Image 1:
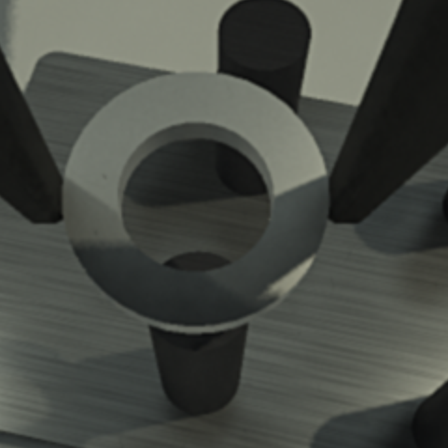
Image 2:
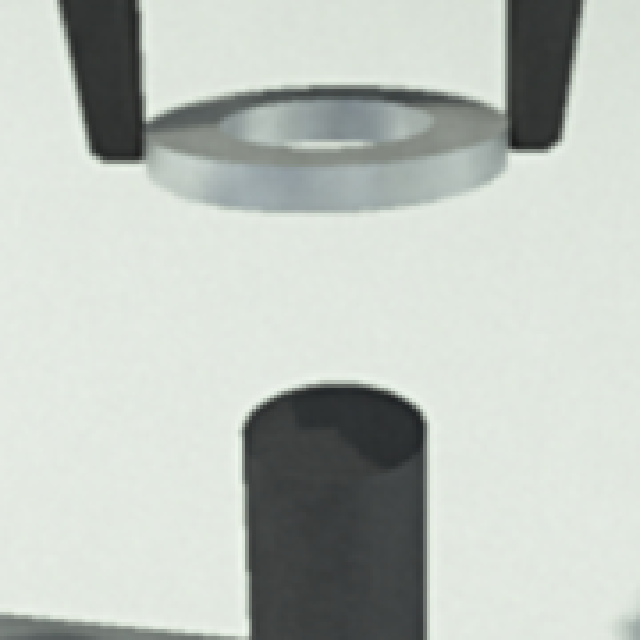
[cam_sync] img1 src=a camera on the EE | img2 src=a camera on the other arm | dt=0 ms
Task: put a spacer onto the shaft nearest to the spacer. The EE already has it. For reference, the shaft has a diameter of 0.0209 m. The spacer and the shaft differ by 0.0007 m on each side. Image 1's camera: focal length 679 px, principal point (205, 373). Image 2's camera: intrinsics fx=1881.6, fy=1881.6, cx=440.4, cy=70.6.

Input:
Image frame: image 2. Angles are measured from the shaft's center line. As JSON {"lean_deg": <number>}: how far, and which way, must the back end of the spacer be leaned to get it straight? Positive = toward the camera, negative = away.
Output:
{"lean_deg": 10}
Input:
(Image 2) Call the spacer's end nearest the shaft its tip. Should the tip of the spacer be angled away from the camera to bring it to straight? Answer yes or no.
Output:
yes
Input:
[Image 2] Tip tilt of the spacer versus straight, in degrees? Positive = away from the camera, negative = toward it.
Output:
-10°
